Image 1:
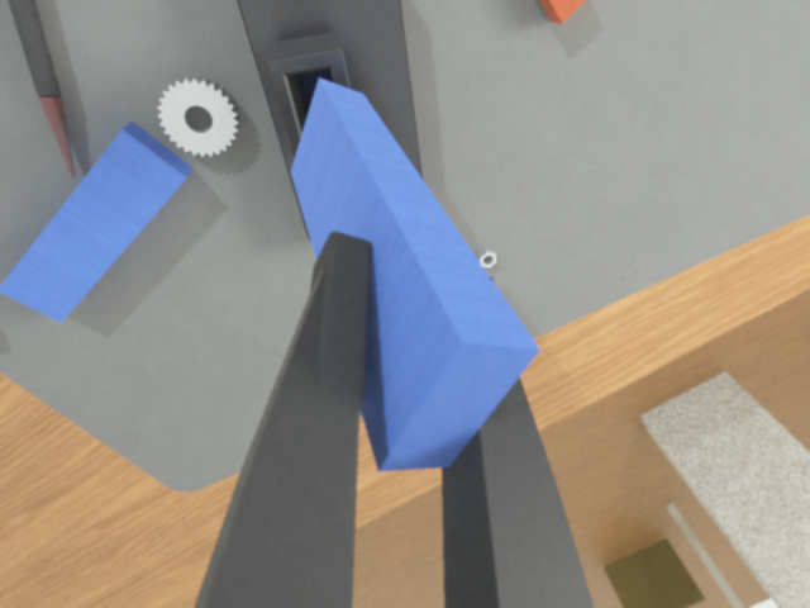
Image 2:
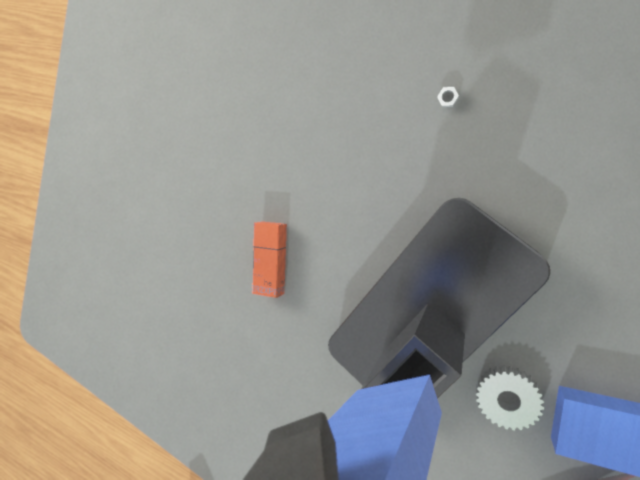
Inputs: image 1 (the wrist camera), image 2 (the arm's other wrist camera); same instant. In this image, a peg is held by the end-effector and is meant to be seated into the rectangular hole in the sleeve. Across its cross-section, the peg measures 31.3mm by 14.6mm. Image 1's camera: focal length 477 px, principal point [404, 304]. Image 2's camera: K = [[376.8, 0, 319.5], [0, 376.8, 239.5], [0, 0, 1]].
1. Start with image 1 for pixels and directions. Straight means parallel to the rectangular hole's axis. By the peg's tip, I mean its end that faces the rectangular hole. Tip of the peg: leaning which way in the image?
Left
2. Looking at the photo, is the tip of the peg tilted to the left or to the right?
To the left.
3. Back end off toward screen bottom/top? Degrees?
Toward screen bottom, 7°
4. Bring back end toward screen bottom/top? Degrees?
Toward screen top, 7°
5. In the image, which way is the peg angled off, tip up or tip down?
Tip up
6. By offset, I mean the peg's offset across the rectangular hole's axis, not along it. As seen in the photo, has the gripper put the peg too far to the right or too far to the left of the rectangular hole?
It has put it too far to the right.
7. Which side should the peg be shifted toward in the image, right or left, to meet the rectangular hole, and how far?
Left, 1.4 mm
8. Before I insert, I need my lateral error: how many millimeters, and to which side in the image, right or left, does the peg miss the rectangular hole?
1.4 mm, right
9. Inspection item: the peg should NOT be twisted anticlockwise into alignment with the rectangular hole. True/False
False
